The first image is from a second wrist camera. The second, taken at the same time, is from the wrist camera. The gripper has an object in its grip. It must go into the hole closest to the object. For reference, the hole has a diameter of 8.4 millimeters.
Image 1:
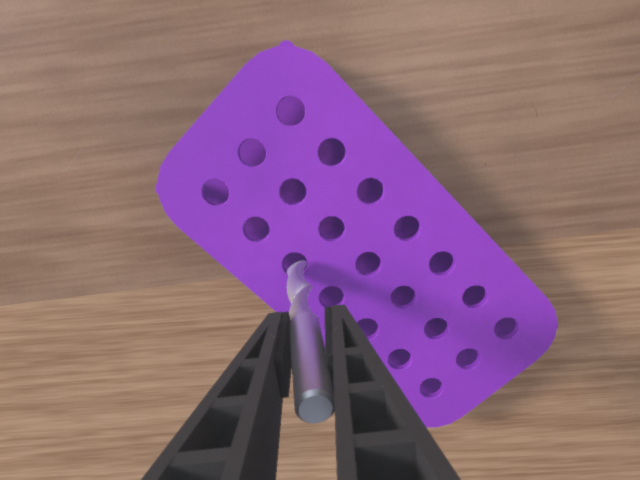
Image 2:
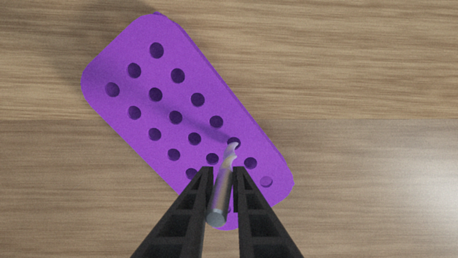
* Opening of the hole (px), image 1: (295, 264)
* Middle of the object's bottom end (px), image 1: (297, 267)
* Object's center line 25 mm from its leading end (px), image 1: (301, 302)
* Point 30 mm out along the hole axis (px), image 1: (288, 306)
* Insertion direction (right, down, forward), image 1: [0.00, -0.31, 0.95]
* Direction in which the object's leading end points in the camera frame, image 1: [-0.10, -0.32, 0.94]
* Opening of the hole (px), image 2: (233, 143)
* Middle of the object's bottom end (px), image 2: (232, 145)
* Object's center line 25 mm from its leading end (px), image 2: (228, 163)
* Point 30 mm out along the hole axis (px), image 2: (234, 166)
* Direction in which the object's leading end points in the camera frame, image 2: [0.10, -0.30, 0.95]
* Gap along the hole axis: 2.7 mm
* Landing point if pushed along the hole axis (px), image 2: (232, 143)
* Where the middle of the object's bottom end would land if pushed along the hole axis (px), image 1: (297, 264)

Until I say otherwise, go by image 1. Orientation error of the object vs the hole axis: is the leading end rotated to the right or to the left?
Left

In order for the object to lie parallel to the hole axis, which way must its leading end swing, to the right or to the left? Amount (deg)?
6 deg right

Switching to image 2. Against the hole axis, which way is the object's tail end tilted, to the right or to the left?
Left

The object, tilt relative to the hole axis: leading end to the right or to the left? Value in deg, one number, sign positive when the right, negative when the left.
6
